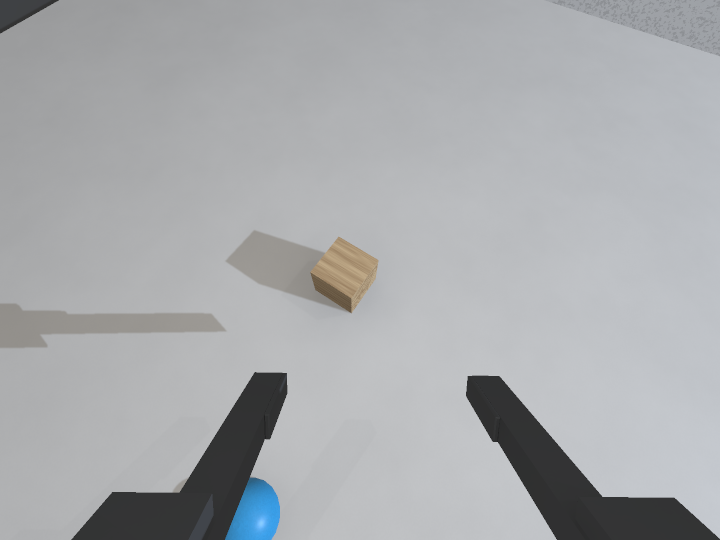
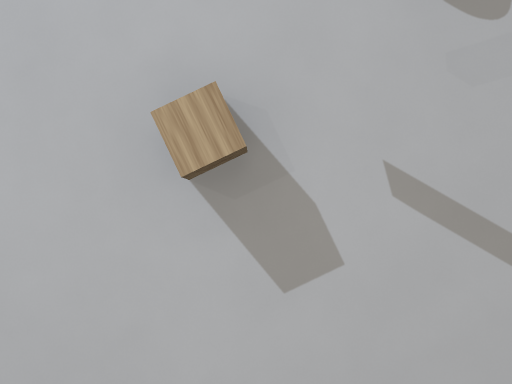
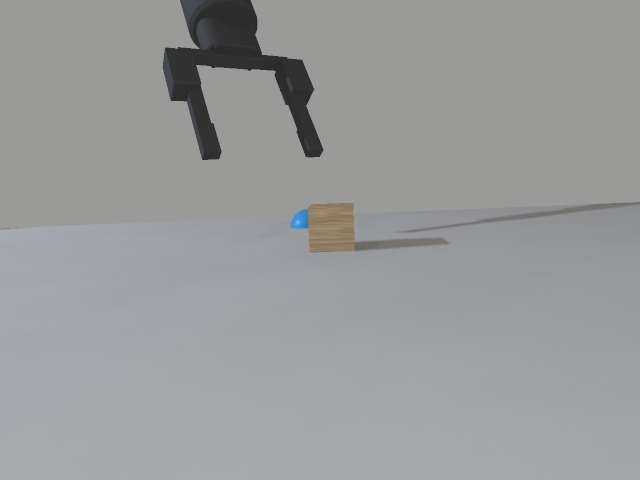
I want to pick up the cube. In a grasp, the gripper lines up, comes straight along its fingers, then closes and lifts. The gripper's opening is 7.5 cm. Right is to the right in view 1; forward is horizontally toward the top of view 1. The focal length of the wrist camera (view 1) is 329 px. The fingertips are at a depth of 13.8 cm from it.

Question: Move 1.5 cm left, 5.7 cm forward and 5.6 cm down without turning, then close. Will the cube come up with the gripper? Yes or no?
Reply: No

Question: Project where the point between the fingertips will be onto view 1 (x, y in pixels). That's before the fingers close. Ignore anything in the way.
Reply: [346, 299]

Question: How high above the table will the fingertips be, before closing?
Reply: 1.3 cm

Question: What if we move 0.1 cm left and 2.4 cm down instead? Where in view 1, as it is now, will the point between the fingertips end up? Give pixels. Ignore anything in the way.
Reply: [372, 389]

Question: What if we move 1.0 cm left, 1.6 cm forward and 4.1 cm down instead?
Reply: [354, 360]
